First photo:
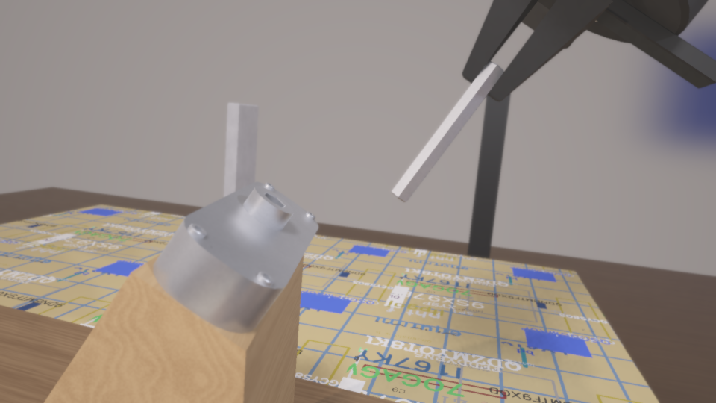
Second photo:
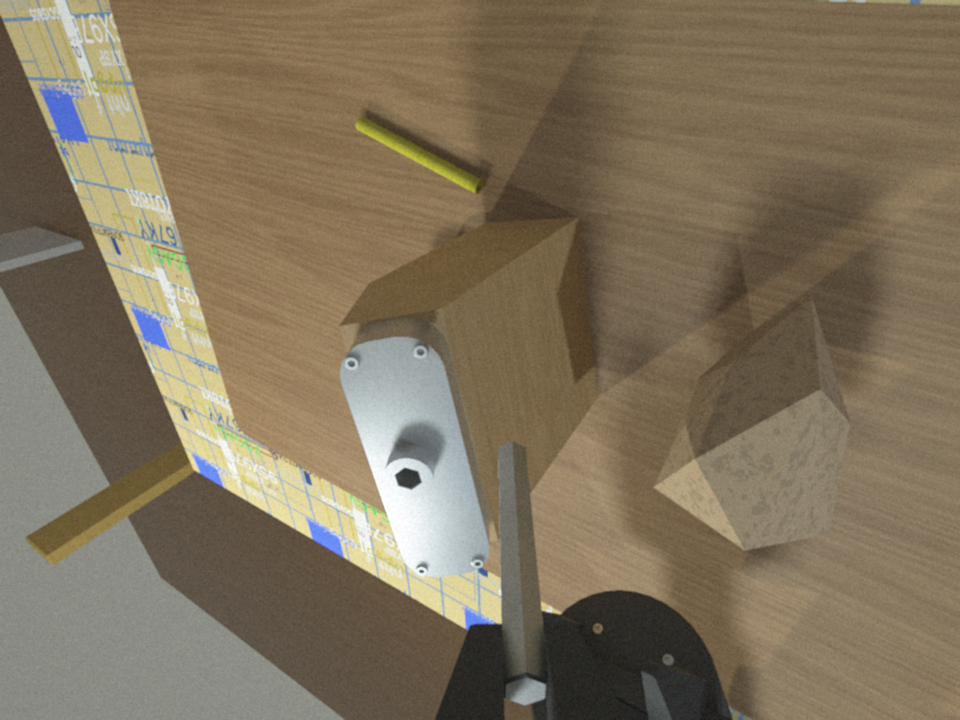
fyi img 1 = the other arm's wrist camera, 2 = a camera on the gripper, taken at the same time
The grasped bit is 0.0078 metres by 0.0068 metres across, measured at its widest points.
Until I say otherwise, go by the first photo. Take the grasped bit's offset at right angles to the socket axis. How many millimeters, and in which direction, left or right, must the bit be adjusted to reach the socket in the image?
35 mm, left
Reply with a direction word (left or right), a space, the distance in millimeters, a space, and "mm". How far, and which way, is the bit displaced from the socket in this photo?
right 35 mm
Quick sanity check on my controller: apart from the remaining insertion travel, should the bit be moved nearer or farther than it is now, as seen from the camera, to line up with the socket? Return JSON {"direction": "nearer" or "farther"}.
{"direction": "nearer"}
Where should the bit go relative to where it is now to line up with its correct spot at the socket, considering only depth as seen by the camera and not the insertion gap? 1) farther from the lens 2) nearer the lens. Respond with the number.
2
